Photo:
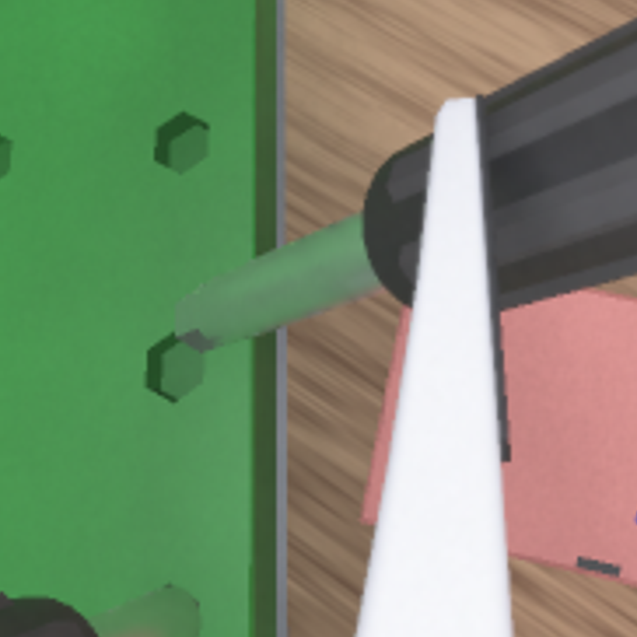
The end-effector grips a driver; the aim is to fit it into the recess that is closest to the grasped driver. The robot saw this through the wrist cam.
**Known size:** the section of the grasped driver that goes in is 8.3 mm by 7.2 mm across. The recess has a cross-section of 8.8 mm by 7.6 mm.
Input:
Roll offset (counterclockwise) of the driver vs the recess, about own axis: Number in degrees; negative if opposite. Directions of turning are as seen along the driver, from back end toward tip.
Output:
0.0

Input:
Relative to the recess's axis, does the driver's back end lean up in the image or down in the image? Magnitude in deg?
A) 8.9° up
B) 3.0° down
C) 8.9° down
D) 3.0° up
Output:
D

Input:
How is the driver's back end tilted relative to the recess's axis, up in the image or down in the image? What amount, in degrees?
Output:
3.0° up

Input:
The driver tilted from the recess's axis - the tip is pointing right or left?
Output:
left

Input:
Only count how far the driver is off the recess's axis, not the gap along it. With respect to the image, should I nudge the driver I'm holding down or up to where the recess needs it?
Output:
down
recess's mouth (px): (175, 366)
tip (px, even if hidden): (200, 319)
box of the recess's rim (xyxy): [145, 331, 204, 401]
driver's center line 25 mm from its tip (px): (267, 292)

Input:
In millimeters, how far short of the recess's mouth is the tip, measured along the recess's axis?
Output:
Hard to tell from nearly end-on: roughly 0 to 13 mm. A side view would settle it.
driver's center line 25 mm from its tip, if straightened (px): (160, 302)
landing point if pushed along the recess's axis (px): (204, 320)
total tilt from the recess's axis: 28.8°
